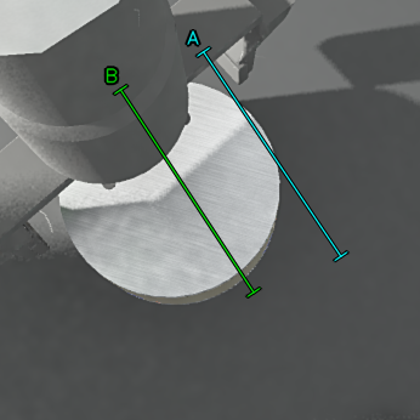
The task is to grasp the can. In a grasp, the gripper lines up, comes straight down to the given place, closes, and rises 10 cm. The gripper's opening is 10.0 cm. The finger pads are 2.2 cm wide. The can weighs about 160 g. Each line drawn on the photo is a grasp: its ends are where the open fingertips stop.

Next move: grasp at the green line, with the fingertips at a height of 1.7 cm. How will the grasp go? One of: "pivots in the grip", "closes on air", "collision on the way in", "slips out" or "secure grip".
secure grip
